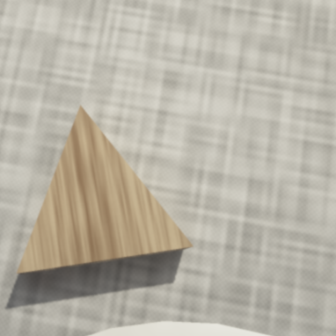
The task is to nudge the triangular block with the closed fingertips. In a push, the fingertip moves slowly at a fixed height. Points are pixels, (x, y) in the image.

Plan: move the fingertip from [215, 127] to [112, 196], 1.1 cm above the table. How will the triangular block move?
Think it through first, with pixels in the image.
In the image, it goes mostly left.
The center of mass is at [95, 209].
The push's line passes through the center of mass.
Pushing left, through the center of mass, slides it with almost no turn.
Answer: It slides along with almost no turn.
